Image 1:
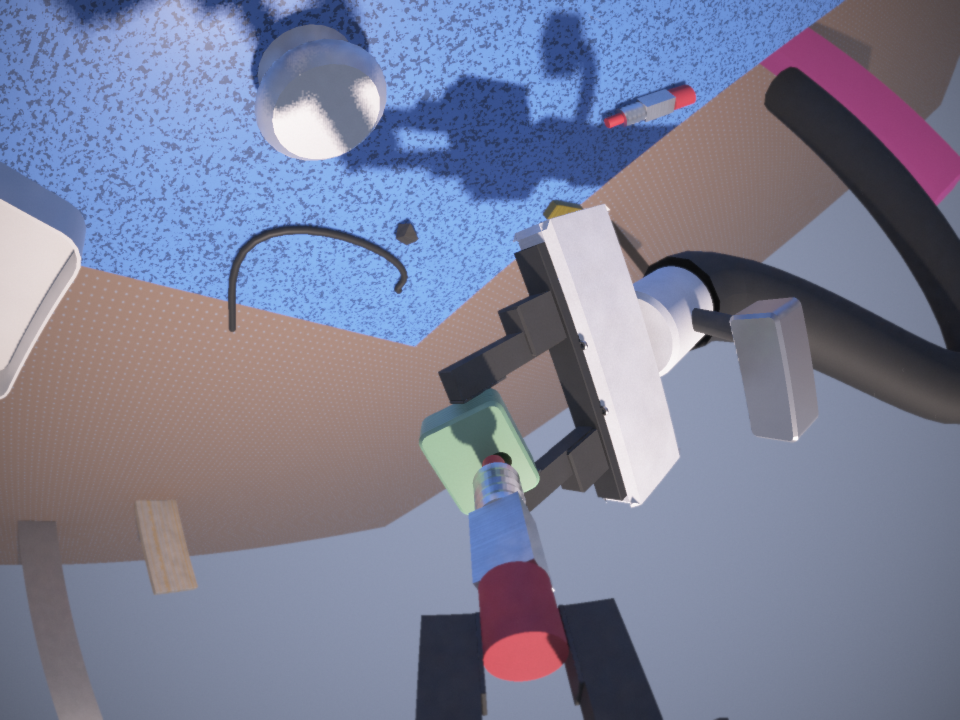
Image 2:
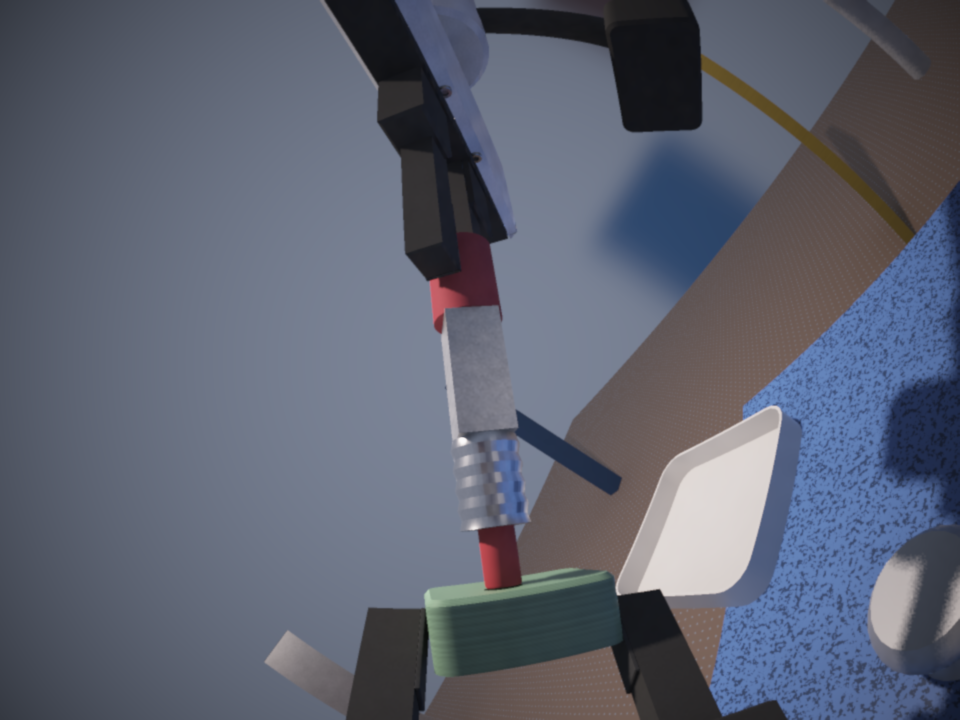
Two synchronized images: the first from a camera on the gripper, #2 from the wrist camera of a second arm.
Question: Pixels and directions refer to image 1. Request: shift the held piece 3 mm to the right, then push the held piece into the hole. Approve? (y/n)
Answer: Yes. It's already straight, so go ahead.
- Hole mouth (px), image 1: (500, 462)
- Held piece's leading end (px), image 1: (493, 464)
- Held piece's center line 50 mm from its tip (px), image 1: (507, 547)
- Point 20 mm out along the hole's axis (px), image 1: (505, 490)
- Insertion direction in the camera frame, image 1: [-0.05, -0.27, 0.96]
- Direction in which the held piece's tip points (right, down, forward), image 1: [-0.05, -0.27, 0.96]
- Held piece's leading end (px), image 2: (503, 585)
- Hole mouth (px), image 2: (503, 587)
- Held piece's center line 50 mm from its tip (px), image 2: (476, 382)
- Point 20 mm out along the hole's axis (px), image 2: (491, 501)
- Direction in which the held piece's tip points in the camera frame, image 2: [0.13, 0.92, -0.38]
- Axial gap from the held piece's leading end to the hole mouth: 0 mm
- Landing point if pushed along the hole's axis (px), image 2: (503, 586)
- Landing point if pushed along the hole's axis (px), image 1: (493, 464)
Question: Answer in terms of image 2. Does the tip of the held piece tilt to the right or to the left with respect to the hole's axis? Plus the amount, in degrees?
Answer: 0 deg
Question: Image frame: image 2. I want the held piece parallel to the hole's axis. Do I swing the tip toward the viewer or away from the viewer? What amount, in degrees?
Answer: 0 deg
